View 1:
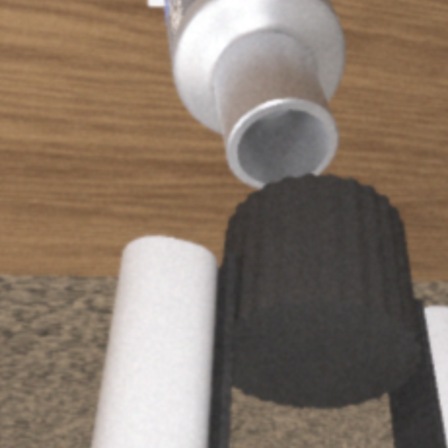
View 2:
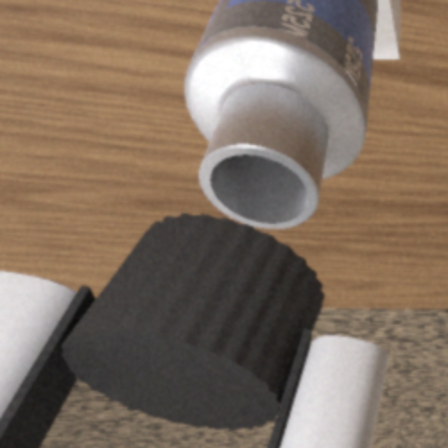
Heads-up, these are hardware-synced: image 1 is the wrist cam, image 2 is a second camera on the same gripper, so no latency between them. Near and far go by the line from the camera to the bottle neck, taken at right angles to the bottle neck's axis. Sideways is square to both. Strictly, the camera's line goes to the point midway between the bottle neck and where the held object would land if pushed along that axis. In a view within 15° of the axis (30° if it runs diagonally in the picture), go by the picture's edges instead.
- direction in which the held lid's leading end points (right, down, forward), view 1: [0.03, -0.79, 0.61]
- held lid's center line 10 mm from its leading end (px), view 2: (210, 327)
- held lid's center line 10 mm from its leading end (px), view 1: (315, 298)
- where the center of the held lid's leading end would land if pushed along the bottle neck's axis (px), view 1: (286, 145)
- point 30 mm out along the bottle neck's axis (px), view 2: (225, 324)
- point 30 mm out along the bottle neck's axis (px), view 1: (323, 294)
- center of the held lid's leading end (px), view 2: (238, 275)
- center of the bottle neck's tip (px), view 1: (283, 149)
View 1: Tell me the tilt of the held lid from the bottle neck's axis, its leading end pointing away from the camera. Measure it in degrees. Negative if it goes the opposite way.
+3
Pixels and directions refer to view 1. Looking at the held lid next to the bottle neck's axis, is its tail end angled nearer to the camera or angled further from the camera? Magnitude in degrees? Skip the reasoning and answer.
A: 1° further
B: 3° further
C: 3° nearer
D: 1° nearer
C
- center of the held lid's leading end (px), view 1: (314, 241)
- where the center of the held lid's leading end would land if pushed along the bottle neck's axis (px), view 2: (261, 187)
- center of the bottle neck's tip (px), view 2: (260, 191)
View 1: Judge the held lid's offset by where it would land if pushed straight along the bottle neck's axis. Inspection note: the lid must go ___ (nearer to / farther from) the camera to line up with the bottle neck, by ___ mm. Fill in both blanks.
Farther from, 0.6 mm
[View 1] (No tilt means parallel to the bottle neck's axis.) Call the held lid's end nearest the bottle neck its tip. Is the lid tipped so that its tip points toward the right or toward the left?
Its tip points toward the right.
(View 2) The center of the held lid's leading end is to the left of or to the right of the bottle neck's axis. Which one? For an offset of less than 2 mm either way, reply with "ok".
ok
